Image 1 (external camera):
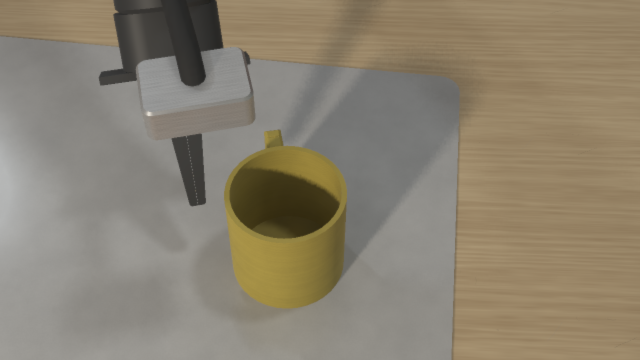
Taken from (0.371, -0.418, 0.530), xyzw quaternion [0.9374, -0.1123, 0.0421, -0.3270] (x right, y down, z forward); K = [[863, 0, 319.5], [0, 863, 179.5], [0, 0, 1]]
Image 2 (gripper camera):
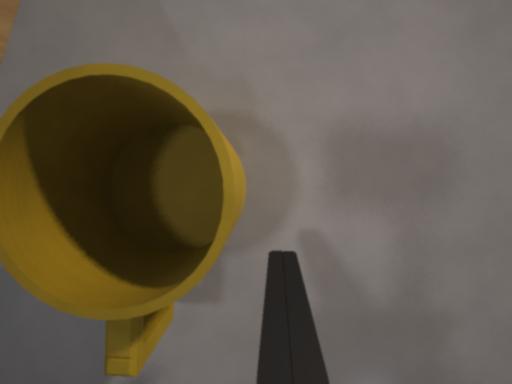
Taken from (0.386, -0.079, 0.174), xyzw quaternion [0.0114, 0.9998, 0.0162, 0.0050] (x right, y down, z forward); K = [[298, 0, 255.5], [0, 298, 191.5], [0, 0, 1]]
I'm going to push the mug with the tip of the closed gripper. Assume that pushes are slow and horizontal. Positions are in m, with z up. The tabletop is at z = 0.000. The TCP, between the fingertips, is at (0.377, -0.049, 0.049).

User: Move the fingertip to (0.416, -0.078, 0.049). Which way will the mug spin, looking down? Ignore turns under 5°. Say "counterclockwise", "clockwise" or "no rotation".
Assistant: counterclockwise

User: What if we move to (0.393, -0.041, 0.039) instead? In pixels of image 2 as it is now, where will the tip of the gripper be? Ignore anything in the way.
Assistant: (244, 266)

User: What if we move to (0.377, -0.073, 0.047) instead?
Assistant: (280, 197)

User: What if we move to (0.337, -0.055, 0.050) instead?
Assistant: (376, 236)

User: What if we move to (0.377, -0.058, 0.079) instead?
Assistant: (288, 248)

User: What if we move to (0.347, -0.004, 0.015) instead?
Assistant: (335, 320)

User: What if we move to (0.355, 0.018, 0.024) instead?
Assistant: (323, 370)

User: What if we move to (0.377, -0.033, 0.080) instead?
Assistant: (290, 326)

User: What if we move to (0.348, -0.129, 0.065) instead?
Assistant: (359, 40)
